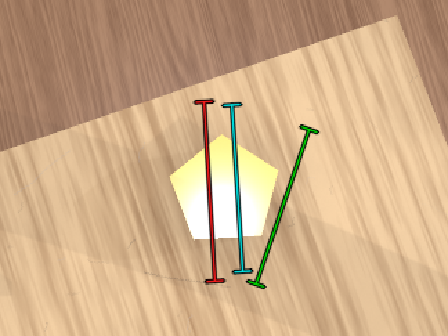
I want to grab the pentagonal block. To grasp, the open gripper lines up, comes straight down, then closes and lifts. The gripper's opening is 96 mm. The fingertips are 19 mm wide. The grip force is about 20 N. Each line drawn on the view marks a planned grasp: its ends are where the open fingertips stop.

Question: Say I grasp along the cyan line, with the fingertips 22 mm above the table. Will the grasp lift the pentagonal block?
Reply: Yes
